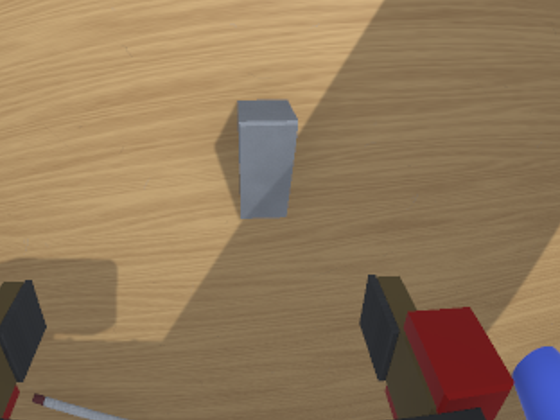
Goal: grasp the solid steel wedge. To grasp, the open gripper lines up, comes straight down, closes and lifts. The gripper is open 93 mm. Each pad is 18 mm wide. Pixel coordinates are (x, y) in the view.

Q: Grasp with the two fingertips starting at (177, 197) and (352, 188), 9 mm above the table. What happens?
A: It's held firmly, and lifts cleanly.
